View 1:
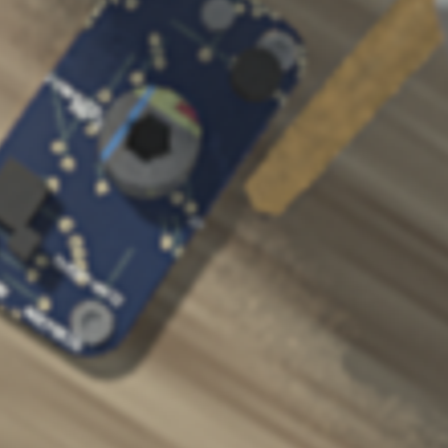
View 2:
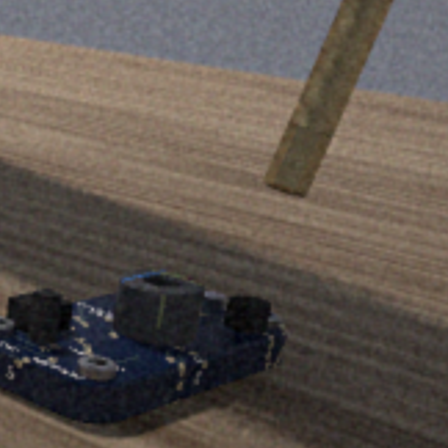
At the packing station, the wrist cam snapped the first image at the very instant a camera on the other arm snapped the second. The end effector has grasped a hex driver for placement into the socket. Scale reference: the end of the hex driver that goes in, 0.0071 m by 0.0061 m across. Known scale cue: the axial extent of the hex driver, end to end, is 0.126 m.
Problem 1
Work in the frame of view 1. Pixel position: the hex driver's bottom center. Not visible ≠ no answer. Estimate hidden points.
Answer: (268,192)
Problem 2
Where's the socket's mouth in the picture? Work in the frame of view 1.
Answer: (149,137)
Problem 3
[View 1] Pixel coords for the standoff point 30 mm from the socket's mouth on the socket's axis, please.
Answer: (157,96)
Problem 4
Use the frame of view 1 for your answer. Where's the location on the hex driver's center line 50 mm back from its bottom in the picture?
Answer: (411,28)
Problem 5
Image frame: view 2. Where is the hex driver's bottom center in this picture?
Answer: (283,190)
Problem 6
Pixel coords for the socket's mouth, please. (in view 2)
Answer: (162,281)
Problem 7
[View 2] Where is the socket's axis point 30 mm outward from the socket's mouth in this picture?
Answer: (192,111)
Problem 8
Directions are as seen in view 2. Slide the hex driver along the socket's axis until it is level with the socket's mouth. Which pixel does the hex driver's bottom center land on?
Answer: (258,312)
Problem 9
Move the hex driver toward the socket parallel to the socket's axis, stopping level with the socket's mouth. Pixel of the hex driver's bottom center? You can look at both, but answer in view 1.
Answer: (254,213)
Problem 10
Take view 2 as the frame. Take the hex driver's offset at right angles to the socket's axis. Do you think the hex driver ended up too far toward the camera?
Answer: Yes
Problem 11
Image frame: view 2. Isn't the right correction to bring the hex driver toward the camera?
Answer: No
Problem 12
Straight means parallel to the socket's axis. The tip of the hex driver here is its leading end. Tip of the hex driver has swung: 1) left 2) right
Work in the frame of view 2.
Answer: 1
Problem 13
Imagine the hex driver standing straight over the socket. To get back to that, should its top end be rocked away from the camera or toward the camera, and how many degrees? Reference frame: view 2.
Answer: Toward the camera, 15 degrees.
